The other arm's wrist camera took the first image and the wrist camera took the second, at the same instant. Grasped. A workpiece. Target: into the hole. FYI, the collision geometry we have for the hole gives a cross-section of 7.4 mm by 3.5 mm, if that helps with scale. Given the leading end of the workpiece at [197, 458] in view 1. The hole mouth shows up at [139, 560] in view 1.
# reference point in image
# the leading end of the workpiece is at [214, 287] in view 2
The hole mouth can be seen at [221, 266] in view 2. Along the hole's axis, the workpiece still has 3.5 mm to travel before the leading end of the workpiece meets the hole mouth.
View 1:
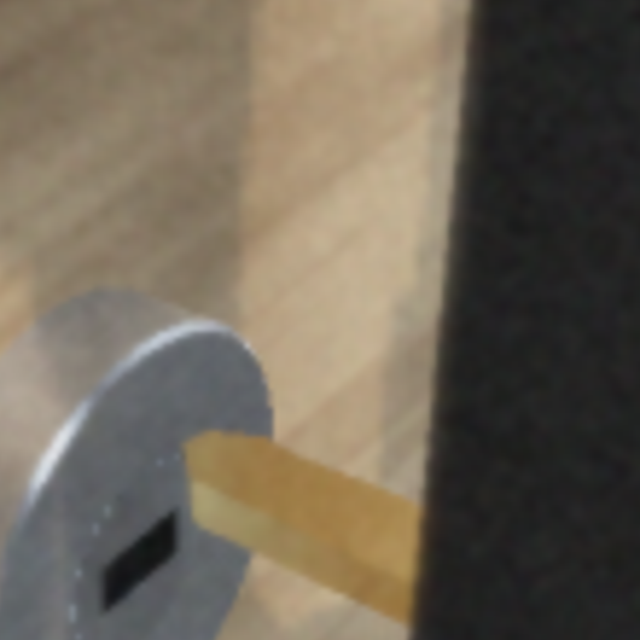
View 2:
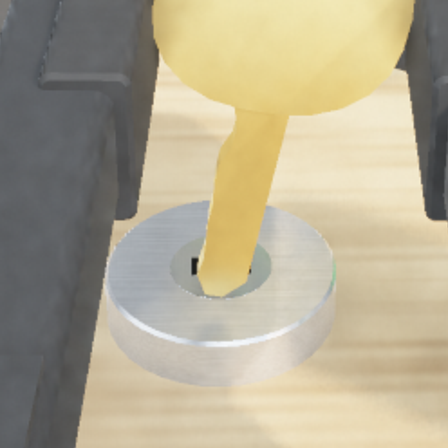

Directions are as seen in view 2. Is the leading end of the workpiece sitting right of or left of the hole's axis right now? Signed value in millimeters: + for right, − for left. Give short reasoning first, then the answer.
Tip at [214, 287], hole at [221, 266]
Gap along the axis ≈ 3.5 mm
Pushed straight in, it lands at [214, 309]
Its miss has a component of 7.1 px left
Scale that way ≈ 8.19 px/mm
Offset = 7.1 / 8.19 = 0.9 mm
Answer: -0.9
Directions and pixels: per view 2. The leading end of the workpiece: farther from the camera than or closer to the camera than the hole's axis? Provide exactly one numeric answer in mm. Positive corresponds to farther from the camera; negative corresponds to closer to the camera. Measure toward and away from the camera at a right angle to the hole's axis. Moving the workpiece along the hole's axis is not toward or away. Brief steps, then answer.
View 2: tip at [214, 287], hole at [221, 266]
View 1: tip at [197, 458], hole at [139, 560]
Let g be the gap along the axis, d the offset away from view 2's camera, and s the offset to the right in view 2
s ≈ -0.9 mm
In view 2 it looks -2.4 mm out along the axis: 0.78 g + 0.62 d = -2.4
In view 1 it looks -6.5 mm across the axis (down is positive): 0.7 d + 0.71 s = -6.5
Solving: g = 3.6 mm, d = -8.4 mm
Answer: -8.4
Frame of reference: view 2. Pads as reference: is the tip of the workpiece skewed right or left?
Left
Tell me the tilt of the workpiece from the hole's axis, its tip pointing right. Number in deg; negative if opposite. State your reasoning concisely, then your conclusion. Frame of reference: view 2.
Tip at [214, 287]
30 mm back along its center line: [261, 94]
If it were straight, that would be at [210, 71]
The difference has a component of 49.9 px right
At about 9.21 px/mm, that's 49.9 / 9.21 = 5.4 mm
Its back end leans asin(5.4 / 30) = 10° that way, so its tip points left
Answer: -10
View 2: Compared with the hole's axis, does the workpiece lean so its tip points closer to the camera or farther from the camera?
Farther
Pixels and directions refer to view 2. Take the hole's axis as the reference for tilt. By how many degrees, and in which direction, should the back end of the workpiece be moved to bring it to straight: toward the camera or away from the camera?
7°, away from the camera
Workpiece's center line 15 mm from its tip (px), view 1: [398, 552]
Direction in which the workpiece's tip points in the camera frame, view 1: [-0.70, -0.34, 0.62]
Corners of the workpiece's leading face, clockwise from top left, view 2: [206, 277], [223, 279], [222, 296], [205, 294]
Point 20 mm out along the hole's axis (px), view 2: [219, 131]
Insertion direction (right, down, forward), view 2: [-0.02, 0.88, 0.47]
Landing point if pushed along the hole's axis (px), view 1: [147, 437]
